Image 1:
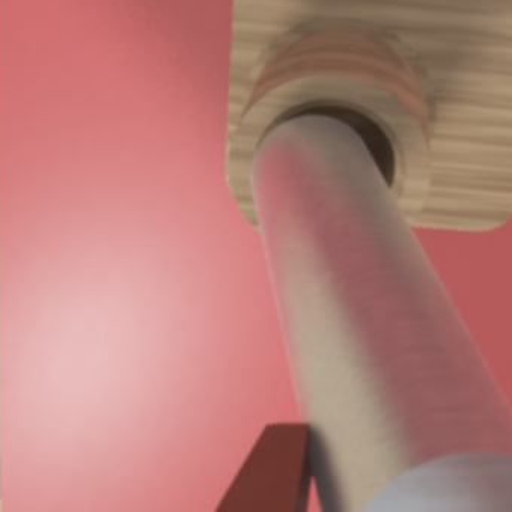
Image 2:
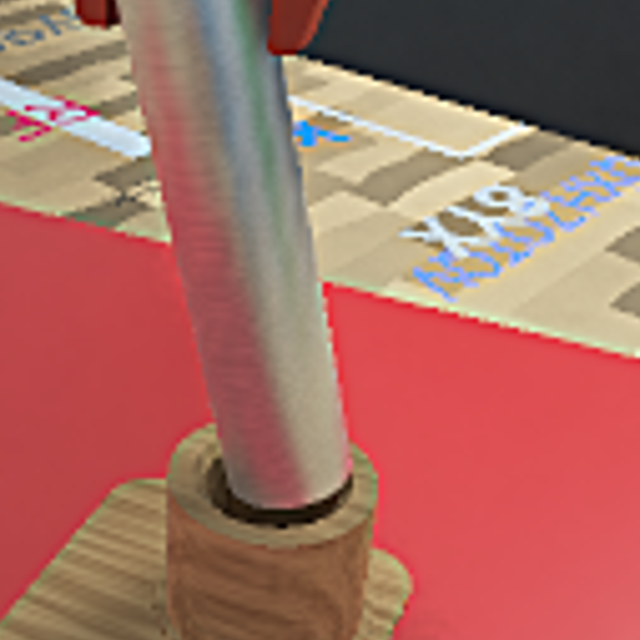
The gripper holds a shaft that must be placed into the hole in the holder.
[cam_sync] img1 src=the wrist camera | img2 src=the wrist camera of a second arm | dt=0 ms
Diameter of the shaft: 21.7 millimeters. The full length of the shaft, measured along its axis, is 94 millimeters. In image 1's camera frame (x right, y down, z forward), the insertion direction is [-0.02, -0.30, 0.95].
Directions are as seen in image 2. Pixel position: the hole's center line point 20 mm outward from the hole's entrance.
(279, 381)

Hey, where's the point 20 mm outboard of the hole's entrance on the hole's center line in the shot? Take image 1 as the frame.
(321, 221)

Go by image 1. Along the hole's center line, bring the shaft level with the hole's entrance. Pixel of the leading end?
(312, 165)

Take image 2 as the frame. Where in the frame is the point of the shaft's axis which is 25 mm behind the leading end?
(264, 347)

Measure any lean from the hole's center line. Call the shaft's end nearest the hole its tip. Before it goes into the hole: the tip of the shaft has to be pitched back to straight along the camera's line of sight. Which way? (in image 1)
Toward the lens

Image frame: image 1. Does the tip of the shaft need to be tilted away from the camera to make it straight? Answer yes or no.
no

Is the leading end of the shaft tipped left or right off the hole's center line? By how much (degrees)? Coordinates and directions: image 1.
12° left

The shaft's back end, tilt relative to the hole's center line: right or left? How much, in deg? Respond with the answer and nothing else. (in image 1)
12° right

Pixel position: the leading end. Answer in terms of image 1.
(310, 172)

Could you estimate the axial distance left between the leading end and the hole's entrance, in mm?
3.0

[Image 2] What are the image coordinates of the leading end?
(289, 469)

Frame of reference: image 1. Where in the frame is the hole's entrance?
(329, 170)

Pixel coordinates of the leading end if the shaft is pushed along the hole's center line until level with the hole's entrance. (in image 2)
(287, 483)

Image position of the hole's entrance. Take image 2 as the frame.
(272, 475)

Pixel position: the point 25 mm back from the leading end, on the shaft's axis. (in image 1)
(333, 231)

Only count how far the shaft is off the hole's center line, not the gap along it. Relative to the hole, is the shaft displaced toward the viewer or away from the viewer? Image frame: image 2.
Toward the viewer

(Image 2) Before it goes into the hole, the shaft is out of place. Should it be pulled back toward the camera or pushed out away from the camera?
Pushed out
